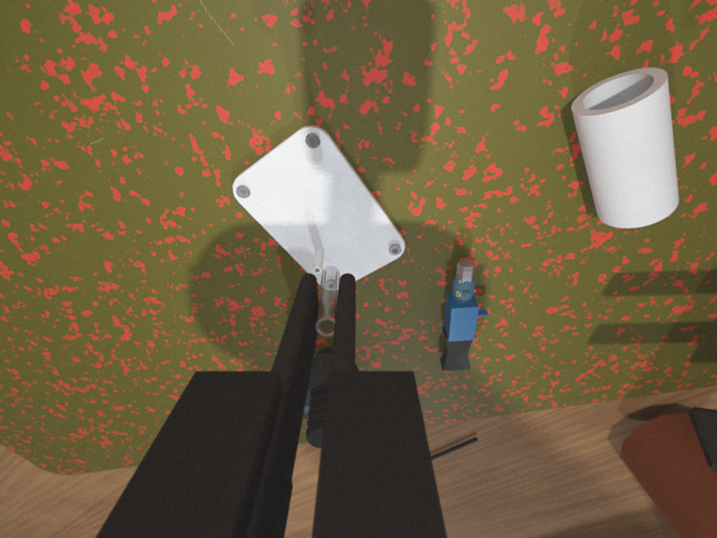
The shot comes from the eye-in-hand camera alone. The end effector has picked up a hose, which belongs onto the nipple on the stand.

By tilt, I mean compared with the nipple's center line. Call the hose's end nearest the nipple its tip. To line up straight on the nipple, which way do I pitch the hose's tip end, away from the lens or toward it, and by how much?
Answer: Toward the lens, 11.9°
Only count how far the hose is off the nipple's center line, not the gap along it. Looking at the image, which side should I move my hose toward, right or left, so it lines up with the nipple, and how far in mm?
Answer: Left, 6 mm
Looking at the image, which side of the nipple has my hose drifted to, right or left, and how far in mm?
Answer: Right, 6 mm
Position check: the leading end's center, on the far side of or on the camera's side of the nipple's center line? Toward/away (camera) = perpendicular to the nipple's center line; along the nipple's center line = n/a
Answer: Camera's side
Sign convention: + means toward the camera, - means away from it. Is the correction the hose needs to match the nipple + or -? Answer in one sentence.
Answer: The correction is -.
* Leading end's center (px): [331, 273]
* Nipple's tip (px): [317, 270]
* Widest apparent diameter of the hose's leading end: 18 px
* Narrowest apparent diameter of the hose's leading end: 16 px
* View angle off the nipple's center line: 37.5 deg
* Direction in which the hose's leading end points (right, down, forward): [-0.04, -0.43, 0.90]
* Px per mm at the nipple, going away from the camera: 1.9
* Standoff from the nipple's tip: 1.1 cm
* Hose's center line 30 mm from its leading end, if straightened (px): [325, 330]
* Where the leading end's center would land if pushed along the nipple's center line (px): [332, 258]
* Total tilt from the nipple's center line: 11.9 deg
